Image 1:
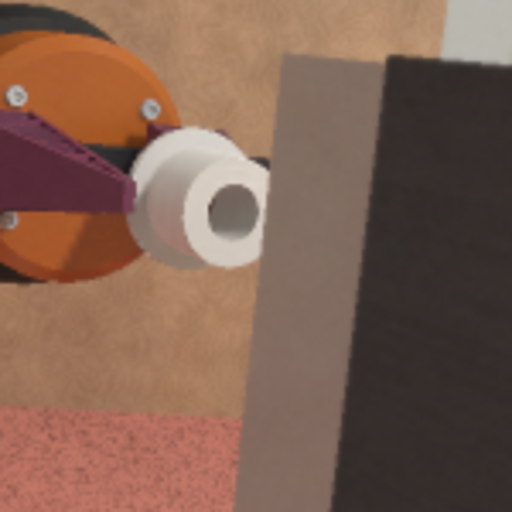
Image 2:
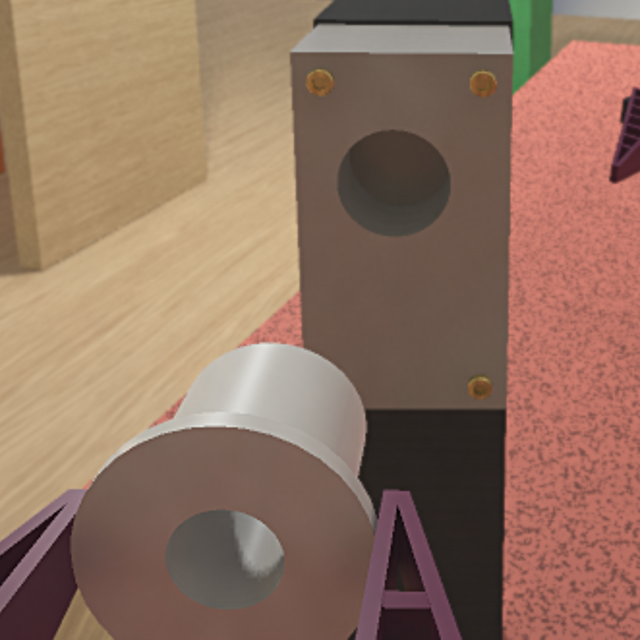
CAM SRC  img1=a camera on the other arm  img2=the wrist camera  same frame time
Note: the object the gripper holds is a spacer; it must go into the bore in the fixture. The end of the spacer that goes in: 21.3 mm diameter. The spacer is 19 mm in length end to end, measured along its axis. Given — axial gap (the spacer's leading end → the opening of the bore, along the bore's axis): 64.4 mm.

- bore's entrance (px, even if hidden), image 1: (391, 244)
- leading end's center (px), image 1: (233, 213)
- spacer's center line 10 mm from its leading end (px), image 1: (210, 205)
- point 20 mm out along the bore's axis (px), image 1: (322, 224)
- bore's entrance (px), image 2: (393, 184)
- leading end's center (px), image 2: (274, 425)
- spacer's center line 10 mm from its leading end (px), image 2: (251, 487)
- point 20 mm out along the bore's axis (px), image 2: (381, 228)
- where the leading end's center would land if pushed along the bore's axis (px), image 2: (355, 205)
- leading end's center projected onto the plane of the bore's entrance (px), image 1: (427, 274)
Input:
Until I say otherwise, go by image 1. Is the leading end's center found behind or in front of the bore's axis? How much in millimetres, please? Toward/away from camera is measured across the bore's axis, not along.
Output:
8.1 mm behind
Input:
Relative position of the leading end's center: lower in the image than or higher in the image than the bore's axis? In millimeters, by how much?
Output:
2.7 mm lower
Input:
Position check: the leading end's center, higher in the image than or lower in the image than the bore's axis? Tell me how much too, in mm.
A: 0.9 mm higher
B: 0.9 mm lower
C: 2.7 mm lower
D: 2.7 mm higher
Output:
C
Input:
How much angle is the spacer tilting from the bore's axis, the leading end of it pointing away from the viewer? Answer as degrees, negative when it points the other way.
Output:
0
